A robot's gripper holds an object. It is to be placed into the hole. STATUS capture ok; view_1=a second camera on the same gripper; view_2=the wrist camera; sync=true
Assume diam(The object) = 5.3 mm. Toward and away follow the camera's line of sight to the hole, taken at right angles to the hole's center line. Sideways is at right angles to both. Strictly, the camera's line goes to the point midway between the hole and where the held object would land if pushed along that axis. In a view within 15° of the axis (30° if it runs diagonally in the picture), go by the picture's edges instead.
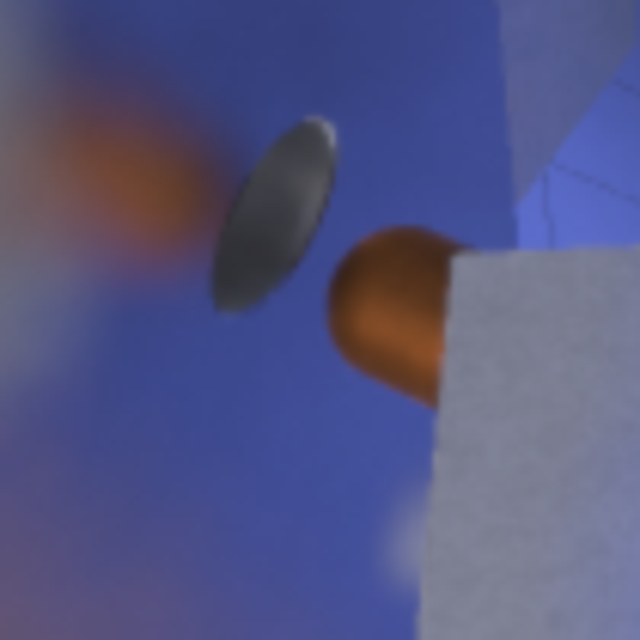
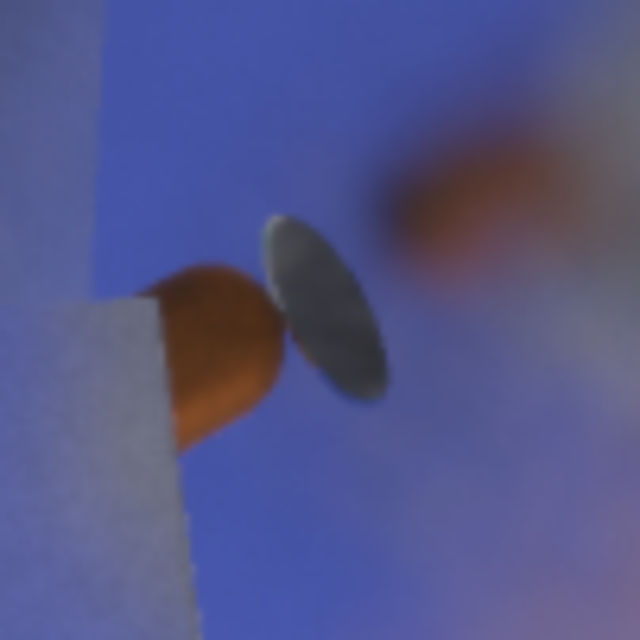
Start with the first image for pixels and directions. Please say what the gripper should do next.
Move the object 0.8 mm toward the top of the picture and 1.7 mm toward the viewer. Then guide it straight in.
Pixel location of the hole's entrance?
(276, 218)
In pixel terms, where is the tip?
(340, 274)
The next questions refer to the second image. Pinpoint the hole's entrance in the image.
(323, 310)
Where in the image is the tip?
(270, 307)
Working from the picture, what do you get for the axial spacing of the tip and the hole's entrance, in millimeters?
2.5 mm
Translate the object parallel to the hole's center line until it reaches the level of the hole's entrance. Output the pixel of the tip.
(325, 275)
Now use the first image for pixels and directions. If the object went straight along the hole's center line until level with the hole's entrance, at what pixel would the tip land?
(283, 248)
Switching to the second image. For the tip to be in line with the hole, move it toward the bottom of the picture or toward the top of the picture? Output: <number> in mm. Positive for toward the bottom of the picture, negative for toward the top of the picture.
+1.0
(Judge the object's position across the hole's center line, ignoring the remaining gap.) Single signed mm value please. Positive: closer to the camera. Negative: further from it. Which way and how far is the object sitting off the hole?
1.5
